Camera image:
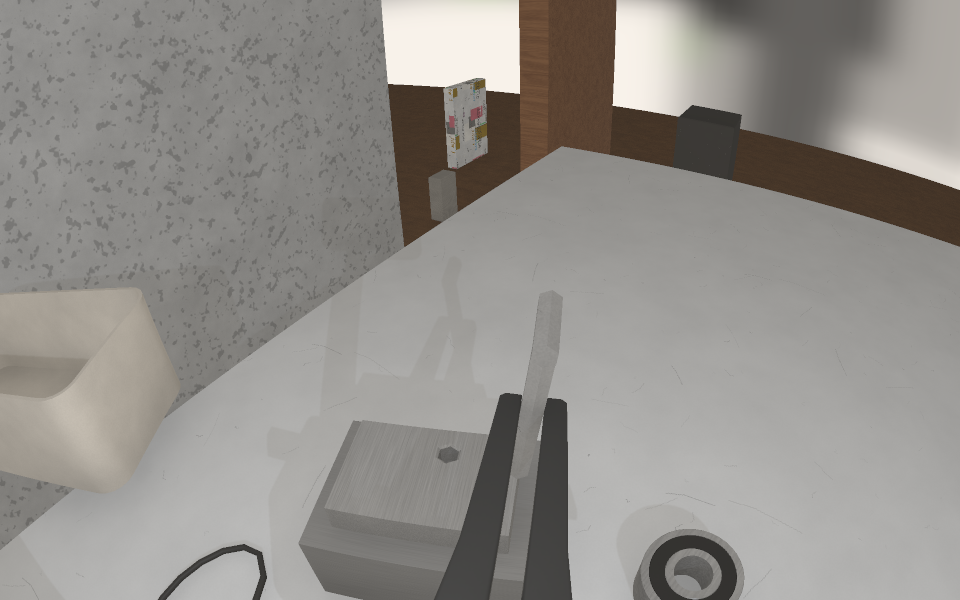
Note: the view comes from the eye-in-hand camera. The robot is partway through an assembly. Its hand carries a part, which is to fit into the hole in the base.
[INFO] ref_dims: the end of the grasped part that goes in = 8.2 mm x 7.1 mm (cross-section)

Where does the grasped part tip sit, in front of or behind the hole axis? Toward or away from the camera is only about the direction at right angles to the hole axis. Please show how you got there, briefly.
Tip at (518, 470), hole at (448, 453)
Gap along the axis ≈ 12.7 mm
Pushed straight in, it lands at (517, 491)
Its miss has a component of 41.4 px toward the viewer
Scale that way ≈ 2.02 px/mm
Offset = 41.4 / 2.02 = 20.5 mm
Final answer: In front

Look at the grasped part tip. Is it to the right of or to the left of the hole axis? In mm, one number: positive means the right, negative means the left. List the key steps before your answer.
Tip at (518, 470), hole at (448, 453)
Gap along the axis ≈ 12.7 mm
Pushed straight in, it lands at (517, 491)
Its miss has a component of 67.3 px to the right
Scale that way ≈ 2.62 px/mm
Offset = 67.3 / 2.62 = 25.7 mm
Final answer: +25.7

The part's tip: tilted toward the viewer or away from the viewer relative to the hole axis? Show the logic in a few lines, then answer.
Tip at (518, 470)
50 mm back along its center line: (540, 372)
If it were straight, that would be at (520, 363)
The difference has a component of 9.5 px toward the viewer
At about 2.28 px/mm, that's 9.5 / 2.28 = 4.2 mm
Its tail end leans asin(4.2 / 50) = 5° that way, so its tip points away from the viewer
Final answer: Away
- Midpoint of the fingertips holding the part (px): (533, 400)
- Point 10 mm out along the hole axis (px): (446, 436)
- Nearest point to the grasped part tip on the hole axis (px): (445, 431)
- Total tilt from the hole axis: 8°
